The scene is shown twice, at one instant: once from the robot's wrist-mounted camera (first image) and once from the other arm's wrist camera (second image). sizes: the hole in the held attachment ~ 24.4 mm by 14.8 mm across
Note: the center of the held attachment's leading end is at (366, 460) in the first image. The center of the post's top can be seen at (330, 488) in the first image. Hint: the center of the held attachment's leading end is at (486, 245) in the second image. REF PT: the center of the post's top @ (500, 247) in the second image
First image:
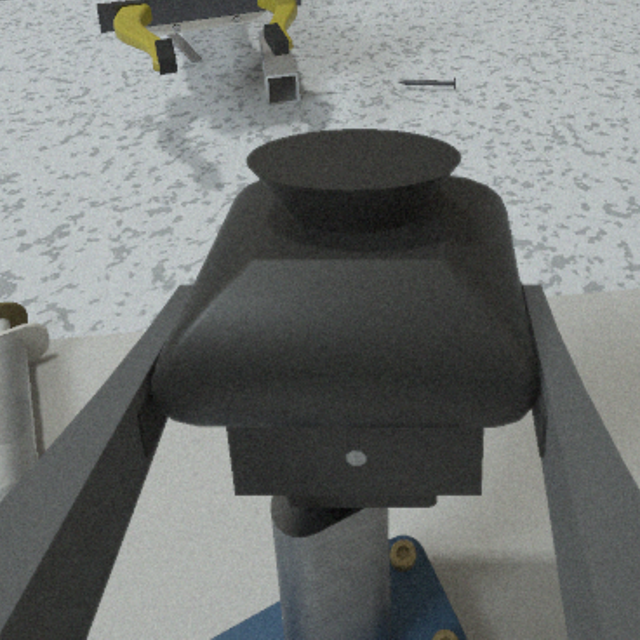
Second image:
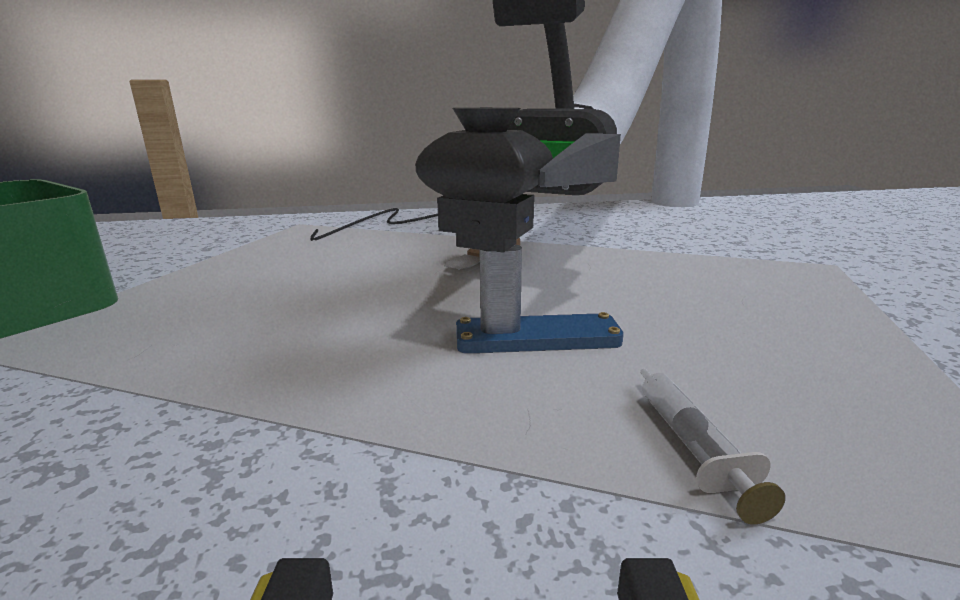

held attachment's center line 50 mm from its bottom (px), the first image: (358, 253)
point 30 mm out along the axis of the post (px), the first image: (322, 368)
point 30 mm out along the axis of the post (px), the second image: (501, 192)
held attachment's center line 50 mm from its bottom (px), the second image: (485, 148)
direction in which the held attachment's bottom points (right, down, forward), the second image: [0.01, 0.93, 0.38]
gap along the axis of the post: 2 mm
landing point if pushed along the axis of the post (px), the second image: (486, 248)
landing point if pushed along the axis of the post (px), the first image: (366, 467)

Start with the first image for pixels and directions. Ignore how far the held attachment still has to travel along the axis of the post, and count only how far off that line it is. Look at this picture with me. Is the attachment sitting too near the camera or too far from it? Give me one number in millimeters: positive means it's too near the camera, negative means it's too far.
-3 mm

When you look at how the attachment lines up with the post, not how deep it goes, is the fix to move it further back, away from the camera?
No

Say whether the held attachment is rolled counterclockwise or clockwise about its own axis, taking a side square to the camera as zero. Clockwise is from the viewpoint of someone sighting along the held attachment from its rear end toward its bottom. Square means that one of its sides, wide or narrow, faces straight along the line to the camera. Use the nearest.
clockwise

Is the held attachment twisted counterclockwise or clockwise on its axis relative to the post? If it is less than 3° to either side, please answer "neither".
clockwise

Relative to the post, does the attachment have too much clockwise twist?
Yes.

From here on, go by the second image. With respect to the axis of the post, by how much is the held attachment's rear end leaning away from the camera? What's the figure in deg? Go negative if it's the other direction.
0
